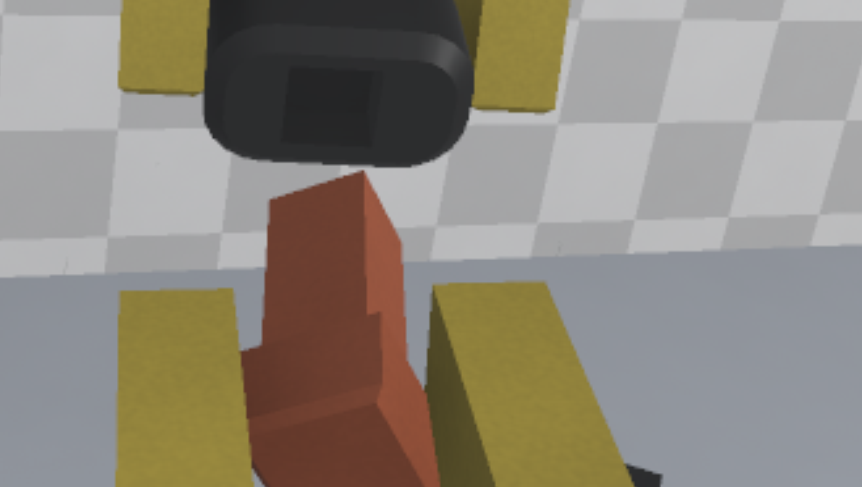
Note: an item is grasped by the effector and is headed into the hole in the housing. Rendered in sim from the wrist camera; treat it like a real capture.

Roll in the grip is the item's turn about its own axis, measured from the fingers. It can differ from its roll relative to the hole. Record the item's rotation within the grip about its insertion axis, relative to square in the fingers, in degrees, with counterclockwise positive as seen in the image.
+26°
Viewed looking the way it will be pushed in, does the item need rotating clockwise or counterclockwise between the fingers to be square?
clockwise
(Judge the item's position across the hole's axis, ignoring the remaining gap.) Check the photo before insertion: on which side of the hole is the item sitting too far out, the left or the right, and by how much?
The left, 1.0 mm
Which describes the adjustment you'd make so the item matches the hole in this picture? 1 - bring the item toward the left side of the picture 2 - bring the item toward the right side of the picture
2
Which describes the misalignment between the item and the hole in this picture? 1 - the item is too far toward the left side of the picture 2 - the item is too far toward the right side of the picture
1
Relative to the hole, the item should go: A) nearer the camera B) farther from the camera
B
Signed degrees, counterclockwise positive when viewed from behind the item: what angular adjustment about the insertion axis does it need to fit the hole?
-29
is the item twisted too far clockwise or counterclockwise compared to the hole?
counterclockwise
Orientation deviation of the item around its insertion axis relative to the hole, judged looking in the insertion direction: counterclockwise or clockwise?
counterclockwise
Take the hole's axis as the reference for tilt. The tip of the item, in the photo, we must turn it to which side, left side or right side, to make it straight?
left
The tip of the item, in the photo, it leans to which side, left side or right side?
right
